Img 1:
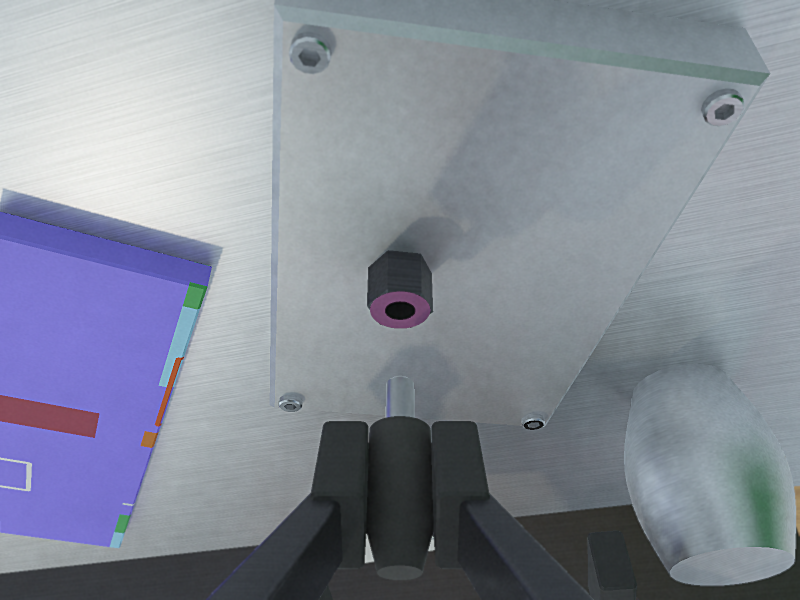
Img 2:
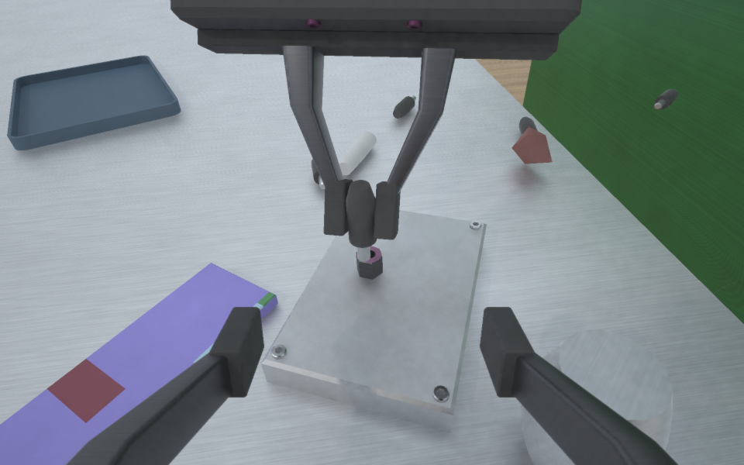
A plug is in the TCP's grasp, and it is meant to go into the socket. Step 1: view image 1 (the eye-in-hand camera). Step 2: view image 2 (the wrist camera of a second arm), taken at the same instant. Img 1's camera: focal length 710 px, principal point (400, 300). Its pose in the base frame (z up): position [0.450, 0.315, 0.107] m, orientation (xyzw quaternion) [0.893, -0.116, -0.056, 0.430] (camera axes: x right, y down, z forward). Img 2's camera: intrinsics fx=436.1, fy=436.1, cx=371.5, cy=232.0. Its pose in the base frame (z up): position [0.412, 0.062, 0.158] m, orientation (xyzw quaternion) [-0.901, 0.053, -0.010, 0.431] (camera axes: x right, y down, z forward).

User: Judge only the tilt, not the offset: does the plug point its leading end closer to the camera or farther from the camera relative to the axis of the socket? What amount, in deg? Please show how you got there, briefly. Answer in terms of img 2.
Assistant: If it were straight, the plug would be seen about 48° from end-on
It's seen about 48° from end-on
Its rear end leans 48 - 48 = 0°
Answer: 0°
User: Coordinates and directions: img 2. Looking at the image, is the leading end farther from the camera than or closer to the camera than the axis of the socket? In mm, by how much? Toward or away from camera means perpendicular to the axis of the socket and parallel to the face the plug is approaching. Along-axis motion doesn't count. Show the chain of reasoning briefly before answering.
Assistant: Img 2: leading end at (364, 258), socket at (369, 254)
Img 1: leading end at (400, 380), socket at (400, 310)
Let g be the gap along the axis, d the offset away from img 2's camera, and s the offset to the right in img 2
s ≈ -2.3 mm
In img 2 it looks -1.7 mm out along the axis: 0.75 g + 0.67 d + 0.01 s = -1.7
In img 1 it looks 13.8 mm out along the axis: 0.79 g - 0.6 d - 0.12 s = 13.8
Solving: g = 8.2 mm, d = -11.7 mm
Answer: 11.7 mm closer
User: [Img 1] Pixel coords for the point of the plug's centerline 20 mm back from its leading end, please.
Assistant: (399, 476)
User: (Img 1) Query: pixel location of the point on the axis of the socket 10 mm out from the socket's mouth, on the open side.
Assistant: (400, 354)
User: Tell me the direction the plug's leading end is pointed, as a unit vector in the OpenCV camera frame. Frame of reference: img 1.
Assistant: [0.00, -0.78, 0.62]
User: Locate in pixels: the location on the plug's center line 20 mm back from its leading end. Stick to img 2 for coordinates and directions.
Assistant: (361, 221)
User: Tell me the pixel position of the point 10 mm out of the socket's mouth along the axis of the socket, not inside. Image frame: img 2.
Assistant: (368, 237)
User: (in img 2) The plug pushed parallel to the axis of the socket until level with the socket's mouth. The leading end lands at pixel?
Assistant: (364, 272)
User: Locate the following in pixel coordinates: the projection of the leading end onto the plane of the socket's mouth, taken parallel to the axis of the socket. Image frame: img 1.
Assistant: (400, 346)
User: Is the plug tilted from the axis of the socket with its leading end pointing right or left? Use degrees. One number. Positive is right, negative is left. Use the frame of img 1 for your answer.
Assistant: 0
